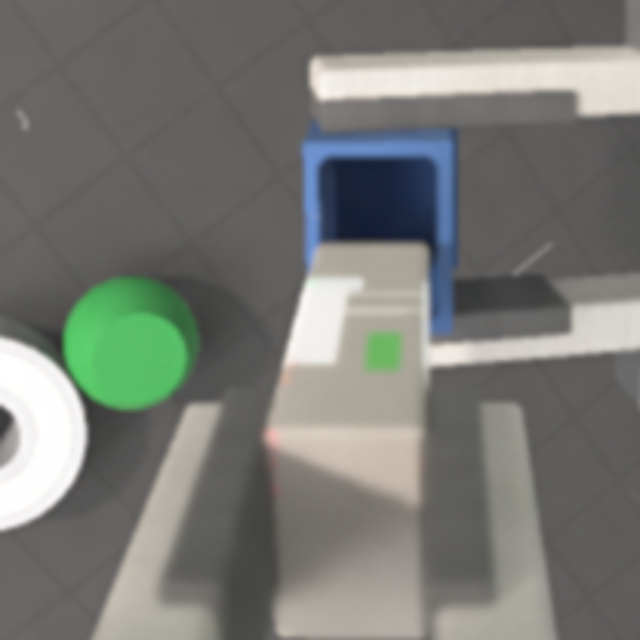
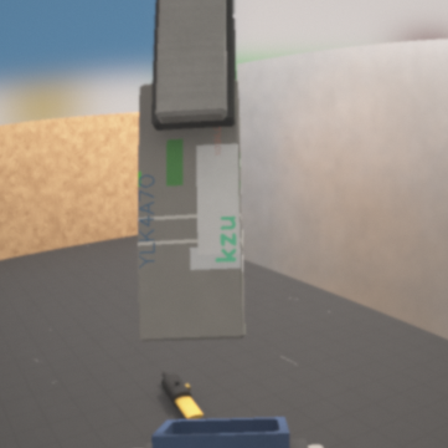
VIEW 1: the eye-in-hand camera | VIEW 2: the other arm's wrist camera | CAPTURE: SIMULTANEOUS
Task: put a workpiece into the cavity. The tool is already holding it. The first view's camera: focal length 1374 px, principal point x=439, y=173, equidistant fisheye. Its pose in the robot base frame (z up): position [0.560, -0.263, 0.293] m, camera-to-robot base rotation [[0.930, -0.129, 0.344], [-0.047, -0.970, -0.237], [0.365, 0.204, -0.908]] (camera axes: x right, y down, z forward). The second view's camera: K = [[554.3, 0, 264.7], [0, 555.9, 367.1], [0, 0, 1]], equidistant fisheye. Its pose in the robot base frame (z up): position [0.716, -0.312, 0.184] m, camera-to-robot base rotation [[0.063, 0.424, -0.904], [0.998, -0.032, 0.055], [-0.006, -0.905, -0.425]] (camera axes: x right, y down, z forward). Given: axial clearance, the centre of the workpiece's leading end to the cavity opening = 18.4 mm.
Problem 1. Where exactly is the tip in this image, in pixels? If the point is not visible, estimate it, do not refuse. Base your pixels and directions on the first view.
x=373, y=324

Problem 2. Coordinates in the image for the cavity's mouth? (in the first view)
x=378, y=240

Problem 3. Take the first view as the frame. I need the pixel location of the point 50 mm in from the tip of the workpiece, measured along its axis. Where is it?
x=351, y=513

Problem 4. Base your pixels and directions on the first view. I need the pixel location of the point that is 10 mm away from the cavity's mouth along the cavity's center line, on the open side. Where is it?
x=376, y=262

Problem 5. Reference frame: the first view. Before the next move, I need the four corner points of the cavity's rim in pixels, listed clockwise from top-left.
x=316, y=155, x=438, y=154, x=439, y=322, x=321, y=323

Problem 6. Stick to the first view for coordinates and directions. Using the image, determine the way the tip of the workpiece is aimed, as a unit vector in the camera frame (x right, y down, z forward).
[-0.01, -0.24, 0.97]

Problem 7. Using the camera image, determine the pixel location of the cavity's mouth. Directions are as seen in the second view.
x=222, y=426

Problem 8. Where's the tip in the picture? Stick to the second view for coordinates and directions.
x=194, y=339

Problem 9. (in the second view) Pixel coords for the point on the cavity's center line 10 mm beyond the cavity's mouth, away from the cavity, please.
x=221, y=379

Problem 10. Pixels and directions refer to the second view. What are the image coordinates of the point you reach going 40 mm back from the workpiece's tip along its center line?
x=191, y=154

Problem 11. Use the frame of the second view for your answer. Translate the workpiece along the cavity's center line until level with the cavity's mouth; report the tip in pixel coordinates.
x=198, y=426

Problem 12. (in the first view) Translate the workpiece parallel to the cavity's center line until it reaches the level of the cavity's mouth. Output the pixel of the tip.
x=378, y=278

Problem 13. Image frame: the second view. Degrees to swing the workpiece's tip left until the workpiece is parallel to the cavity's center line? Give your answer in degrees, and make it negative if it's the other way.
0

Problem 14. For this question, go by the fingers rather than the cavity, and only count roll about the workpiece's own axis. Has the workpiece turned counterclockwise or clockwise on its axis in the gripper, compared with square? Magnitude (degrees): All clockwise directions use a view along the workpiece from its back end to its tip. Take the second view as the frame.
0 degrees

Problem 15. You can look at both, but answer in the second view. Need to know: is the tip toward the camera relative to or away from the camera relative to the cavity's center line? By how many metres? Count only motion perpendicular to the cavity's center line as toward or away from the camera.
Away, 0.001 m

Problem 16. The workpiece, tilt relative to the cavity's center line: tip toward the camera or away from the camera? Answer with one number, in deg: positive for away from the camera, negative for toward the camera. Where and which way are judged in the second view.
0

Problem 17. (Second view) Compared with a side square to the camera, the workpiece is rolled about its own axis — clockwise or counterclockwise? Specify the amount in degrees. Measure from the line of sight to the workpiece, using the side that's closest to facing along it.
Clockwise, 7 degrees

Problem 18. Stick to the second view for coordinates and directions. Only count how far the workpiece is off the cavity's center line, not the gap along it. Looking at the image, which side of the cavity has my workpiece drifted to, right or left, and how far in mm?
Left, 5 mm
